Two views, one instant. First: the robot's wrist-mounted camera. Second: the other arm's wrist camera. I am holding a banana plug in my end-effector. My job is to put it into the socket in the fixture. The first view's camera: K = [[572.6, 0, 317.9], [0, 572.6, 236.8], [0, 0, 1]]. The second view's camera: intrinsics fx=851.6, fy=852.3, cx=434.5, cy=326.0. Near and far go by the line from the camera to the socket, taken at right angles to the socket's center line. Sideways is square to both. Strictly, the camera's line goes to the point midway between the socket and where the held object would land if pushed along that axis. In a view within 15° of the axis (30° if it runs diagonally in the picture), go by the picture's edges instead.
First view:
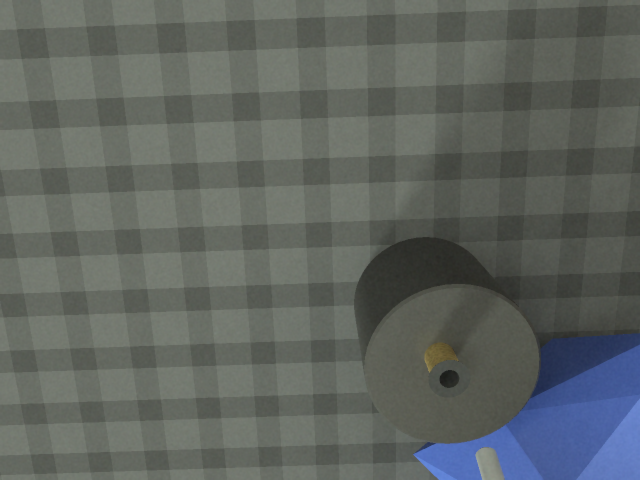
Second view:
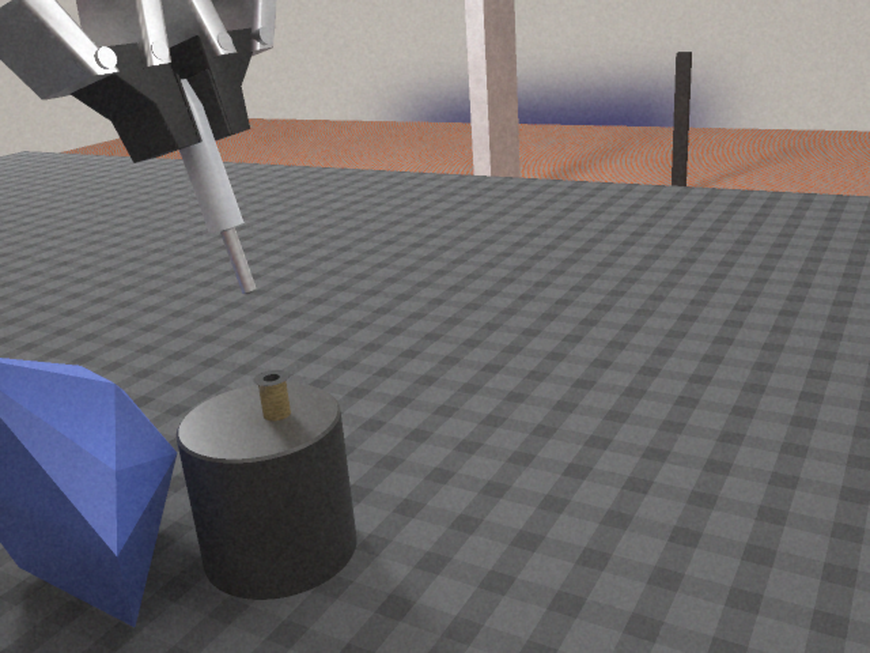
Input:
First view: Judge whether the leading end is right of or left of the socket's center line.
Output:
Right
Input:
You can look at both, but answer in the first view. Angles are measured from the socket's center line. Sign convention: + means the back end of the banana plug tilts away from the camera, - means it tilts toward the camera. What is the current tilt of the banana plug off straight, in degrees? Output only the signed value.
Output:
+14
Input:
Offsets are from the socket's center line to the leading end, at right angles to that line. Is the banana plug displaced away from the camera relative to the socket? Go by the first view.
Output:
Yes
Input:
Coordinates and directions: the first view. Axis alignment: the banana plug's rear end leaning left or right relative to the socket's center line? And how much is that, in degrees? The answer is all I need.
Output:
Left, 6 degrees
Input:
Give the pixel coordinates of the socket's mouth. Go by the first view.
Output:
(449, 378)
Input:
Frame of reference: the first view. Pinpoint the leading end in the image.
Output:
(485, 451)
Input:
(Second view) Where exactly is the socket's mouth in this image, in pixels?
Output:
(271, 377)
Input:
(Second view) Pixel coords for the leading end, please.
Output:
(249, 292)
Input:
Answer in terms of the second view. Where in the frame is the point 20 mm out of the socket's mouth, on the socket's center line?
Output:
(260, 310)
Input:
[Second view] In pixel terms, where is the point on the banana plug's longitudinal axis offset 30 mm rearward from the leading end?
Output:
(210, 183)
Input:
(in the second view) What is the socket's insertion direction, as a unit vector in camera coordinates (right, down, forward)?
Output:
[0.07, 0.92, 0.38]
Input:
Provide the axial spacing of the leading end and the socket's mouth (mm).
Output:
26 mm
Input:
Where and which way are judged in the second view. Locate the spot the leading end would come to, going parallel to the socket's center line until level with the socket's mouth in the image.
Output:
(263, 379)
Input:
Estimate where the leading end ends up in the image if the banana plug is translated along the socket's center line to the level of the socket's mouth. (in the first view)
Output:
(454, 384)
